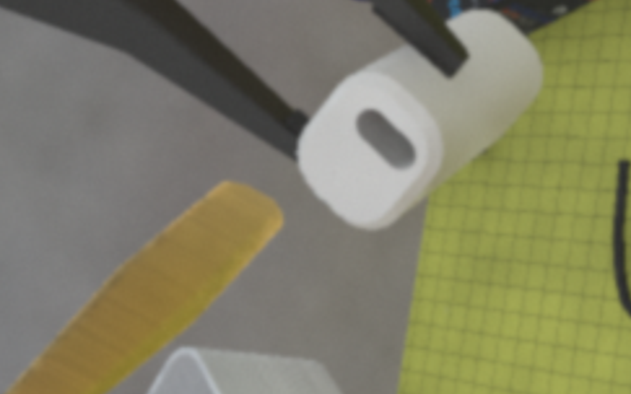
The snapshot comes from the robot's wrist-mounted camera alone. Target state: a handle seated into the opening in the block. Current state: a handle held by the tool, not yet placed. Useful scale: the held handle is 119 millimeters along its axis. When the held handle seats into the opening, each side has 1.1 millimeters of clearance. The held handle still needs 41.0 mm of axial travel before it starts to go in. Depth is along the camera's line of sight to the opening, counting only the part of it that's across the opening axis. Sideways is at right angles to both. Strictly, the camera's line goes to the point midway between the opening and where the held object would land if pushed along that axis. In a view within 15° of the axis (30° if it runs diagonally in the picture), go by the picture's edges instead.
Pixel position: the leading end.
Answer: (256,199)
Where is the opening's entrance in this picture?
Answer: (385,139)
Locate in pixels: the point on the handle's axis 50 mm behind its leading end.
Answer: (125,324)
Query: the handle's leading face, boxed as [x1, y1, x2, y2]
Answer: [236, 184, 276, 214]
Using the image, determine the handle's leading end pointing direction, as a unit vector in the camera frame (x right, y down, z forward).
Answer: [0.08, -0.25, 0.96]
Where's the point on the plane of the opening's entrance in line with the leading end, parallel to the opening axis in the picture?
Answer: (393,112)
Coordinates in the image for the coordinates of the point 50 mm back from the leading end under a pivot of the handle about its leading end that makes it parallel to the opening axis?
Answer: (0,363)
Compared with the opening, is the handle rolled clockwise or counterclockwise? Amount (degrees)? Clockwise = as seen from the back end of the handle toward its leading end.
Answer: Counterclockwise, 12°
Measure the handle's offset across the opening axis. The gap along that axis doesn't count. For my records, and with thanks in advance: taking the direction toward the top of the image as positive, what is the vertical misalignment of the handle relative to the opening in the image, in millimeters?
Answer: +3.0 mm
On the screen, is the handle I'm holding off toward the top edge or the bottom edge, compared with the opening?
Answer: top
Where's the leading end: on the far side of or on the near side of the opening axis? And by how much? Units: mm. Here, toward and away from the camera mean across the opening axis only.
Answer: Near side, 4.0 mm
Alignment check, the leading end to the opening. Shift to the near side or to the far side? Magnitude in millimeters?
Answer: Far side, 4.0 mm
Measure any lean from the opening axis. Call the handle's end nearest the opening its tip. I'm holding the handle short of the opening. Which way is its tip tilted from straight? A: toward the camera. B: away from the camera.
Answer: B
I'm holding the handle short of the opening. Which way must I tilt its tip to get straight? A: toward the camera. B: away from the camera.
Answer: A
